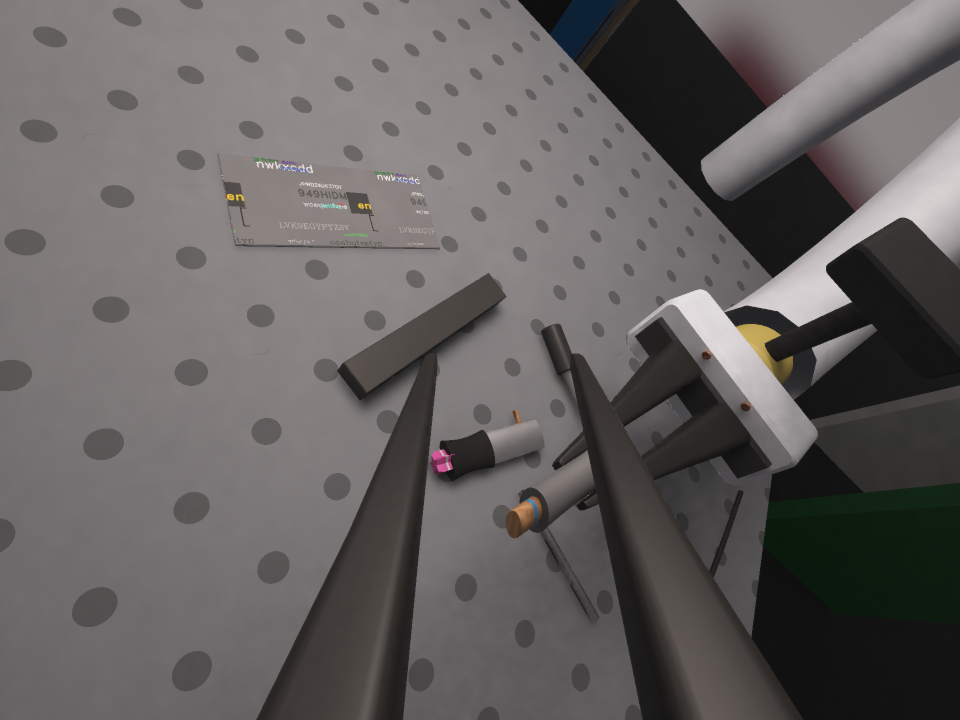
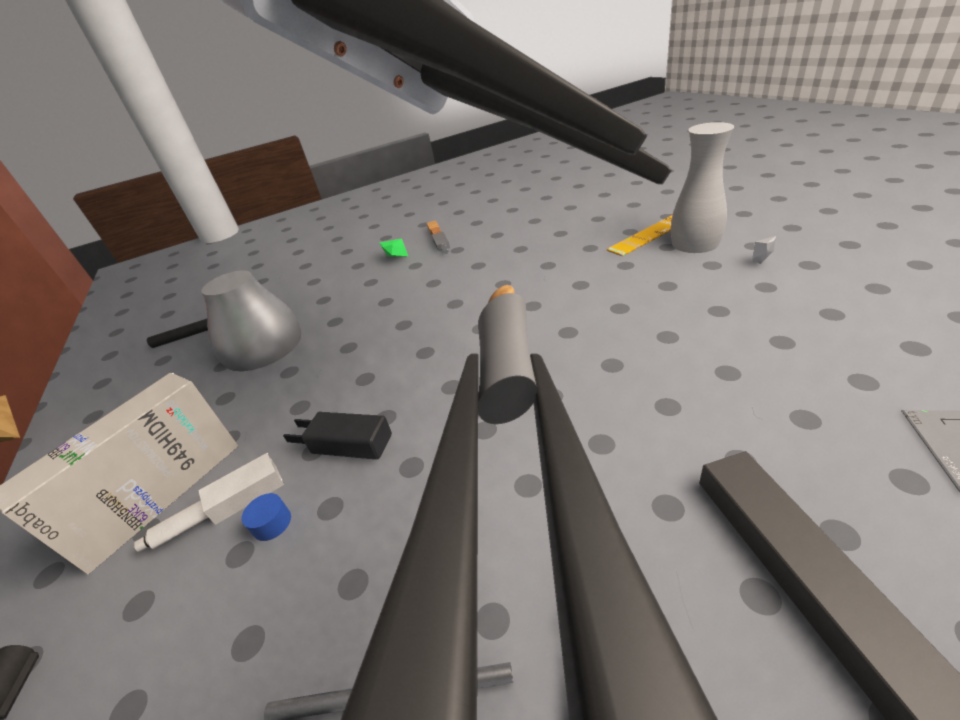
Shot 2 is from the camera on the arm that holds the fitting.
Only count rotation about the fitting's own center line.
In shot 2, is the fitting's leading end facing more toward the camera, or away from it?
away
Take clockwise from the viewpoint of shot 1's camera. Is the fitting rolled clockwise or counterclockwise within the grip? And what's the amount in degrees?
counterclockwise, 31°
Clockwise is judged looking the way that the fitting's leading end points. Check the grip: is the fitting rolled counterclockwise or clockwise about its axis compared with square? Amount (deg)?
clockwise, 31°
